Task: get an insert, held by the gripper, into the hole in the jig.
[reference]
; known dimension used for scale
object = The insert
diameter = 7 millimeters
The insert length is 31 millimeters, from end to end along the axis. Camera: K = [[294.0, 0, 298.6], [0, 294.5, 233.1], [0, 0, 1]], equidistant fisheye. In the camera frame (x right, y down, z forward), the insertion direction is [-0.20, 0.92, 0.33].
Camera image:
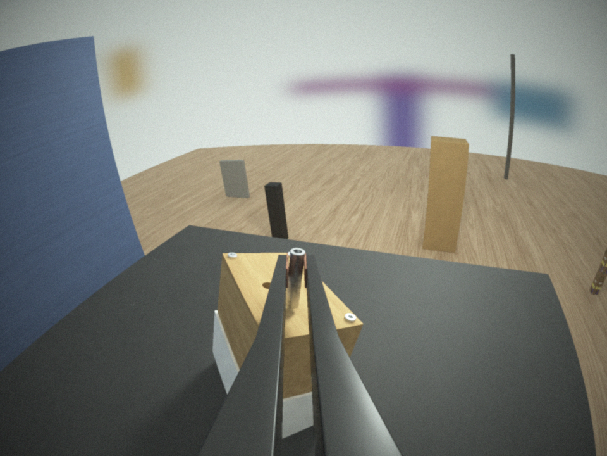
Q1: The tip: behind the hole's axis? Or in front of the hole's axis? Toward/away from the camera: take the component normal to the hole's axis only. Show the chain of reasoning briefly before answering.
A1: Tip at x=291, y=305, hole at x=268, y=285
Gap along the axis ≈ 3.1 mm
Pushed straight in, it lands at x=290, y=309
Its miss has a component of 19.1 px toward the viewer
Scale that way ≈ 0.97 px/mm
Offset = 19.1 / 0.97 = 19.7 mm
So: In front
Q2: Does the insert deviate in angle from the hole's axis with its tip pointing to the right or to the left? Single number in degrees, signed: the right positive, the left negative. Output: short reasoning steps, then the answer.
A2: Tip at x=291, y=305
30 mm back along its center line: x=297, y=253
If it were straight, that would be at x=303, y=252
The difference has a component of 6.1 px to the left
At about 2.13 px/mm, that's 6.1 / 2.13 = 2.9 mm
Its back end leans asin(2.9 / 30) = 6° that way, so its tip points to the right
So: 6
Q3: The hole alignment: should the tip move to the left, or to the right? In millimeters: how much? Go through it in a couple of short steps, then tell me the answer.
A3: Tip at x=291, y=305, hole at x=268, y=285
Gap along the axis ≈ 3.1 mm
Pushed straight in, it lands at x=290, y=309
Its miss has a component of 26.2 px to the right
Scale that way ≈ 1.82 px/mm
Offset = 26.2 / 1.82 = 14.4 mm
So: Left, 14.4 mm
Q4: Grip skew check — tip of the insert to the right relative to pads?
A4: No
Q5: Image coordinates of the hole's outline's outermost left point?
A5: x=262, y=284
